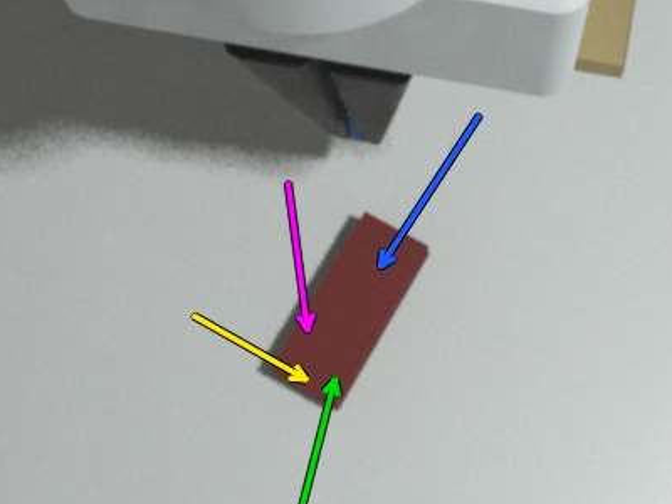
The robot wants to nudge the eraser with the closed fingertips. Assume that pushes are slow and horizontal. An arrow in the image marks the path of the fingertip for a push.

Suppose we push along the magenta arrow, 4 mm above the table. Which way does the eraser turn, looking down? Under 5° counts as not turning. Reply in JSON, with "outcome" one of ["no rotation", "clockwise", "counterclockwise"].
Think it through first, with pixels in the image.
The push goes from [288, 183] to [307, 329].
In the image, it goes mostly down.
The center of mass is at [351, 310].
The push's line passes left of the center of mass.
Pushing down, left of the center of mass, turns it counterclockwise.
Answer: {"outcome": "counterclockwise"}
